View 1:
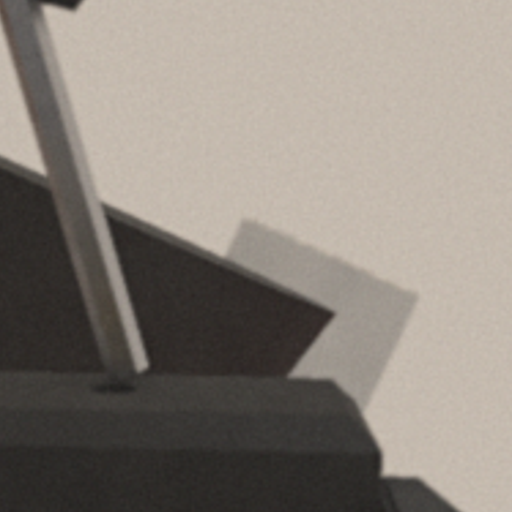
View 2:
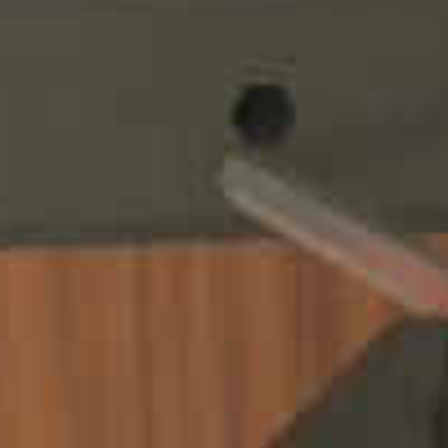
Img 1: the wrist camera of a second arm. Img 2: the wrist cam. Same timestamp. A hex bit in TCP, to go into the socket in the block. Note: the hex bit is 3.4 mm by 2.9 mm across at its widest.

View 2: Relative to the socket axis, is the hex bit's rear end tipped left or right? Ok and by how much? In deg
Right, 16.6°
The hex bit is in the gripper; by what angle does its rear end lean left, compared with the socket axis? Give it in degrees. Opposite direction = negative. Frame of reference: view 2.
-16.6
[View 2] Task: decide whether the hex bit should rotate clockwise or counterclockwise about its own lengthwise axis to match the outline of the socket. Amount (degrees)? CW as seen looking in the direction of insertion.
0.0°
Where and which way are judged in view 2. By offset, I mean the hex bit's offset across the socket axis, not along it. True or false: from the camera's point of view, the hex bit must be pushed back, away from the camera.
False
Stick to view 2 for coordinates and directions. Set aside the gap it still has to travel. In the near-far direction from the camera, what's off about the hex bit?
It's too far from the camera.
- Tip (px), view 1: [128, 373]
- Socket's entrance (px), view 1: [112, 388]
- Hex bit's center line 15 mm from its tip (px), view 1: [74, 192]
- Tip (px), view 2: [244, 176]
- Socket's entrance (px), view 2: [263, 115]
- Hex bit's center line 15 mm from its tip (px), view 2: [360, 241]
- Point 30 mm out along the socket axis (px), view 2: [340, 285]
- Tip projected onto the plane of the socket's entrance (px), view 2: [243, 173]
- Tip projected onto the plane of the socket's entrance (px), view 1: [128, 380]
